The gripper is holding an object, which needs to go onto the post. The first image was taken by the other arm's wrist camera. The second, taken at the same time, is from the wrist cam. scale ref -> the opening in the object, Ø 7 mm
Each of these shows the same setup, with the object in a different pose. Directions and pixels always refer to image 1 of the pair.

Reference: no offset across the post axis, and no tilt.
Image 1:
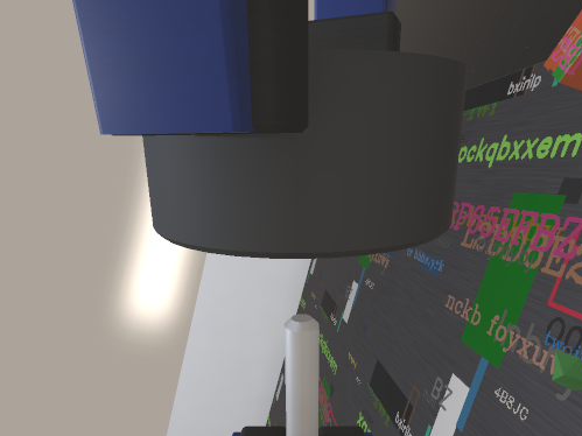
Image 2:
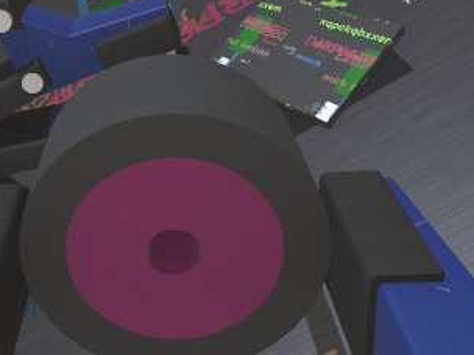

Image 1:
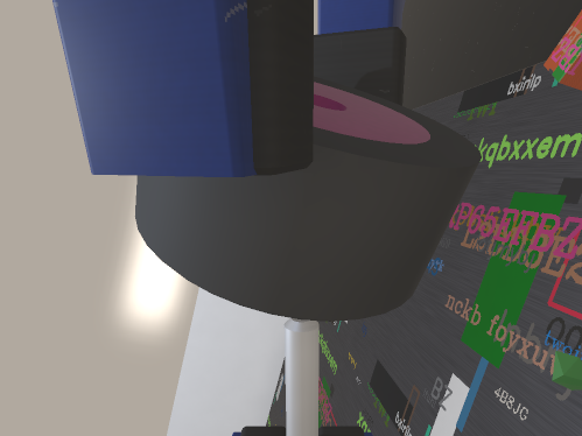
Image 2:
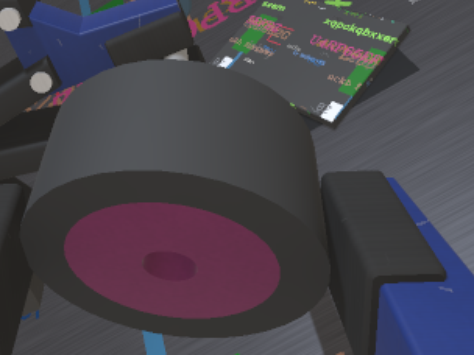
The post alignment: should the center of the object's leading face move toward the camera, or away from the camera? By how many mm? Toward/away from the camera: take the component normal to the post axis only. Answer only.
toward, 0.2 mm
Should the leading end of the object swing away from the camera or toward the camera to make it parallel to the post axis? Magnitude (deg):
toward, 14.8°
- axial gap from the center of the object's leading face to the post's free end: 12.7 mm

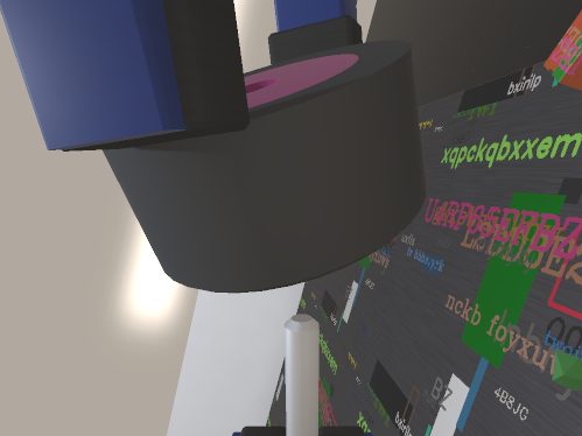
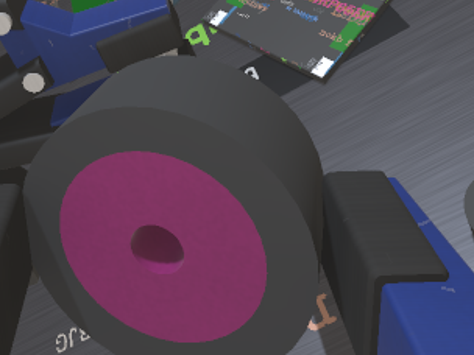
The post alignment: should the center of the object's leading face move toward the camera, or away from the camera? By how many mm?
toward, 4.0 mm
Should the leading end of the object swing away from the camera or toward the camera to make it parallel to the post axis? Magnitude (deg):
toward, 14.4°
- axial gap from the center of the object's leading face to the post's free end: 14.5 mm

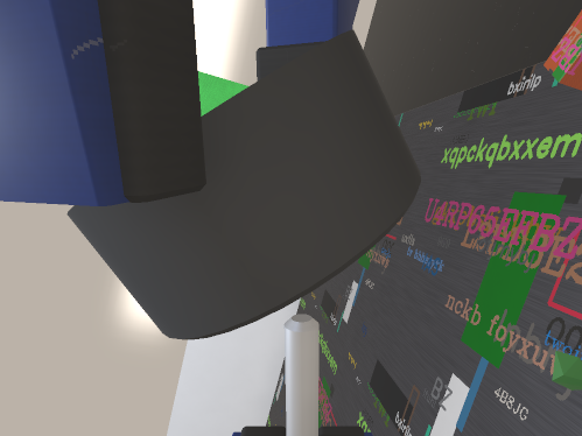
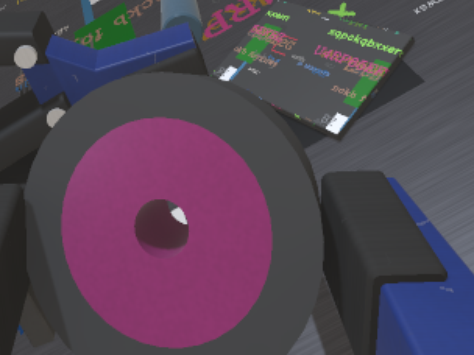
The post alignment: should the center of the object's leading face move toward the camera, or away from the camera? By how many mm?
away, 2.0 mm
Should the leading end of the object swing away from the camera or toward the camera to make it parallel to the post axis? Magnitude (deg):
toward, 4.1°
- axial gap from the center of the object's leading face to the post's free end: 11.3 mm

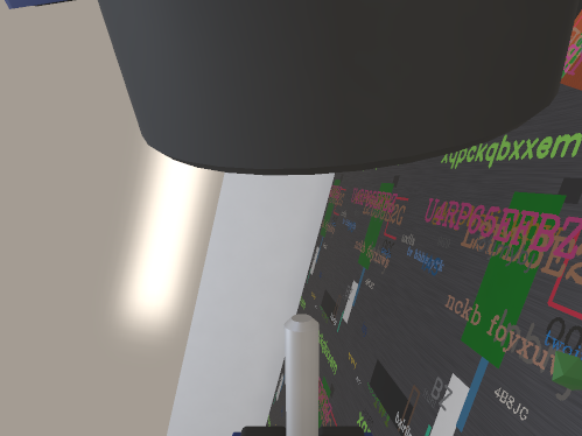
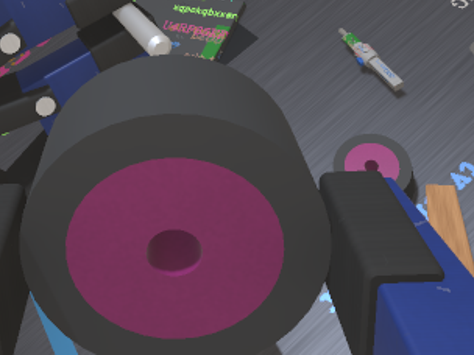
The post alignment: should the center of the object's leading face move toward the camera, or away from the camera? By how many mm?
away, 11.1 mm
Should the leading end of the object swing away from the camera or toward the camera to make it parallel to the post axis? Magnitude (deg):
toward, 18.1°
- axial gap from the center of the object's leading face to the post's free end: 28.9 mm
